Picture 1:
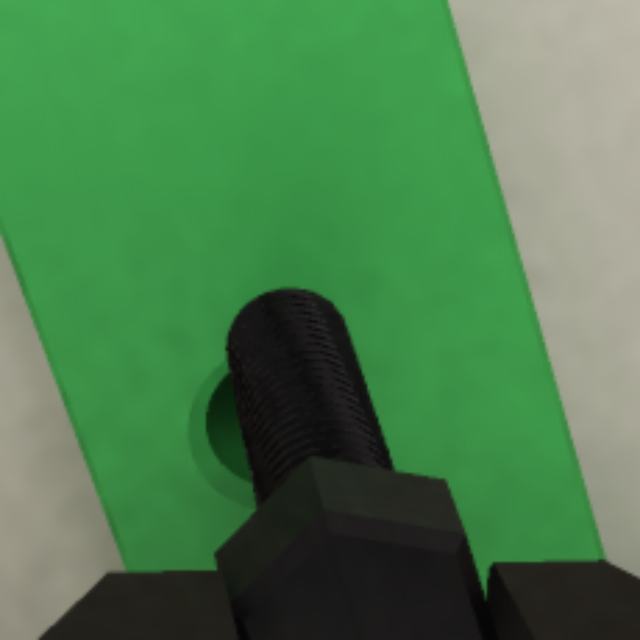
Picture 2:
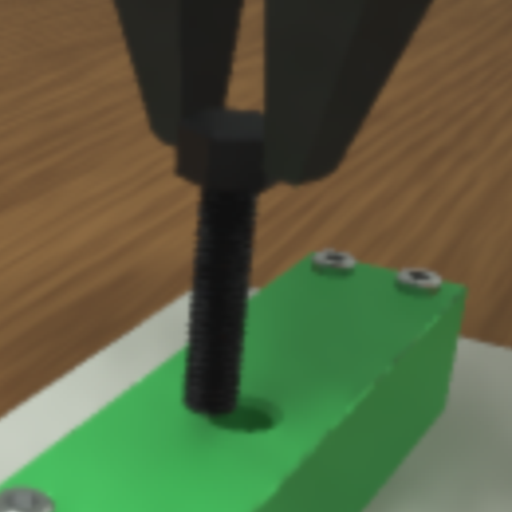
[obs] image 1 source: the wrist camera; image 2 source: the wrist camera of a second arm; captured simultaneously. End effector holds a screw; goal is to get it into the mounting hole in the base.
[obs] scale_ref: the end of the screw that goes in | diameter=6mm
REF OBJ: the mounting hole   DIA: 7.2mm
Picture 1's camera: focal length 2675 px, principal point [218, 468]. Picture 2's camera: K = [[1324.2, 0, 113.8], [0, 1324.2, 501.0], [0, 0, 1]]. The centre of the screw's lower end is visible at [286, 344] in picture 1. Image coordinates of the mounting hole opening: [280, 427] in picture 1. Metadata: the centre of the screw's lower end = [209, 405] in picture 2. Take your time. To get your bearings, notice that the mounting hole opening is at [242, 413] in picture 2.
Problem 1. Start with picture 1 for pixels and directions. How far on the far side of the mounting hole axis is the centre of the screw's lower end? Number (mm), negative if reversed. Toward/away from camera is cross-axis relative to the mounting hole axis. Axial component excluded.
-5.3
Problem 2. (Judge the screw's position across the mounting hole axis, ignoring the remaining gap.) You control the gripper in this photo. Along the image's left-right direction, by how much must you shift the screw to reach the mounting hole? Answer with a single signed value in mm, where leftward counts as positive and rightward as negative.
+1.3 mm
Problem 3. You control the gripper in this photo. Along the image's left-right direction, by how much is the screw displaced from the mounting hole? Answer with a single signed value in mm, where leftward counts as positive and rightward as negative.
-1.3 mm
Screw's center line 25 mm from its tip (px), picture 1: [351, 583]
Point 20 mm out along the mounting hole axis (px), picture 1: [327, 617]
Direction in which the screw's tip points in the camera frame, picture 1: [-0.08, -0.41, 0.91]
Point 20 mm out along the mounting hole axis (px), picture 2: [260, 235]
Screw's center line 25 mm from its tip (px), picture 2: [231, 169]
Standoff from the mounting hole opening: 2.6 mm
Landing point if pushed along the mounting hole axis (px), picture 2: [207, 427]
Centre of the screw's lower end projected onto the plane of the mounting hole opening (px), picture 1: [281, 323]
